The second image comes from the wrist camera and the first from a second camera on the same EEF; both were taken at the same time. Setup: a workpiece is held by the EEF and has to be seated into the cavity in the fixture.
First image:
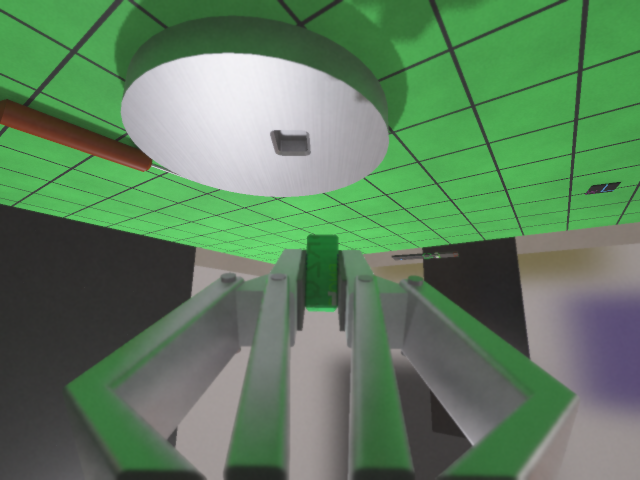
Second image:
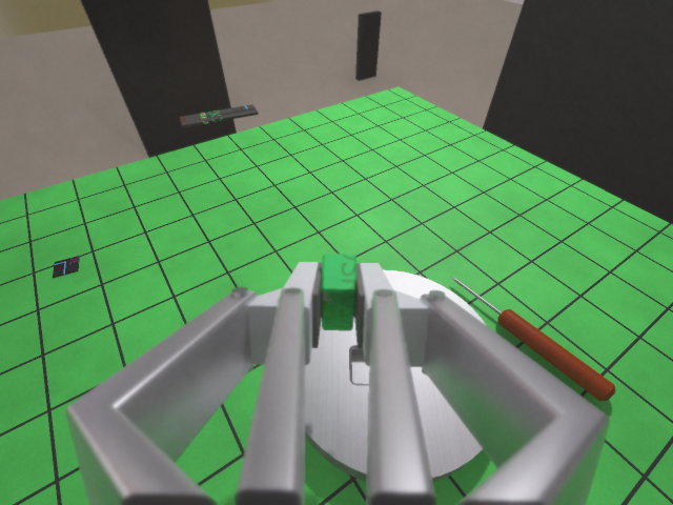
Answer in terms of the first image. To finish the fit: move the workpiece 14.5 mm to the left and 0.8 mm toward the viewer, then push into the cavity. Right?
No. Tilt the workpiece's tail end 3° away from the viewer, pivoting on its tip. Then make that move, and push it straight in.
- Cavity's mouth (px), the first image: (291, 143)
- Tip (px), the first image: (322, 240)
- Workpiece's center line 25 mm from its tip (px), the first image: (321, 300)
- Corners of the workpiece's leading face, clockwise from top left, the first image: (309, 234), (336, 234), (334, 245), (310, 245)
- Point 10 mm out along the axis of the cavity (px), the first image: (290, 164)
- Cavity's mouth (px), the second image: (365, 364)
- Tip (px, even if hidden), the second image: (337, 312)
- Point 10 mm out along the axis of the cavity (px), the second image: (367, 355)
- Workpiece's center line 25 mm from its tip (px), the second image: (338, 276)
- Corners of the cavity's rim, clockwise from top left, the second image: (351, 347), (378, 347), (380, 382), (352, 382)
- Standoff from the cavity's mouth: 43.2 mm
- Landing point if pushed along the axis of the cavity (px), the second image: (337, 361)
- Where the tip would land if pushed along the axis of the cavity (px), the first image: (324, 146)
